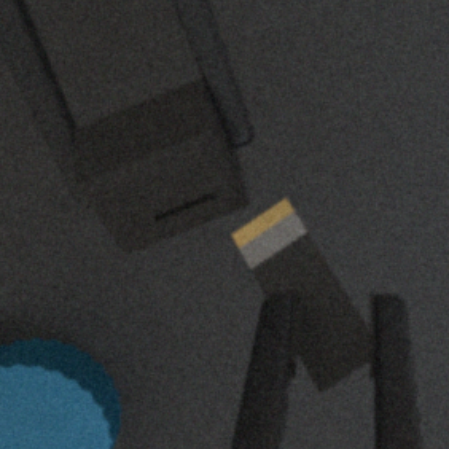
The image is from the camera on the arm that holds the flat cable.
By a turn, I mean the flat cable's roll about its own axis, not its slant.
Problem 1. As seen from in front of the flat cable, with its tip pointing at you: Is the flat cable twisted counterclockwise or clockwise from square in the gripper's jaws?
clockwise
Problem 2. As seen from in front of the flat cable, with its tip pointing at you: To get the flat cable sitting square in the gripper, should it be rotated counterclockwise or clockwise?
counterclockwise
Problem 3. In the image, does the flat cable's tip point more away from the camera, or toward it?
away
